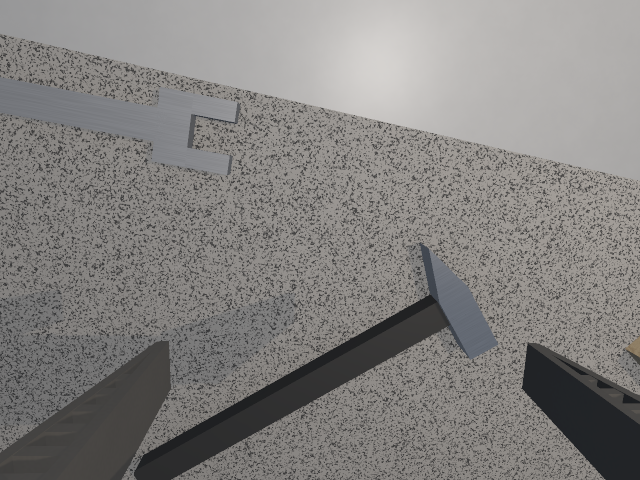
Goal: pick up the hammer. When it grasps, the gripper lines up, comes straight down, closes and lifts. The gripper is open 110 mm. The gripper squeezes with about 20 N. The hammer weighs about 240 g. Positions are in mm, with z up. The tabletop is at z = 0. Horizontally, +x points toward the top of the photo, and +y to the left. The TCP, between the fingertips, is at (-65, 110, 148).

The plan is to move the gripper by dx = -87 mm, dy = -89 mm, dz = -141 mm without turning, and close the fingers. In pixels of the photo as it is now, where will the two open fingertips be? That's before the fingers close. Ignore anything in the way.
(373, 381) and (529, 381)

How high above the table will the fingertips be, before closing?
7 mm

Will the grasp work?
No

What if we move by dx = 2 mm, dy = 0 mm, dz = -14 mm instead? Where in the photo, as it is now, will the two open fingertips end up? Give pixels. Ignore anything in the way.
(182, 339) and (503, 340)

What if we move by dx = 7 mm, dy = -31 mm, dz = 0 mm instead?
(271, 341) and (621, 343)

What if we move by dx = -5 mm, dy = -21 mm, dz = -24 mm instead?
(249, 343) and (542, 344)

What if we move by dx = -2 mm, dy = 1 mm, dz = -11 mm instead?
(176, 356) and (504, 357)

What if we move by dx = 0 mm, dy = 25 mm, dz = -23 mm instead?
(118, 334) and (424, 336)
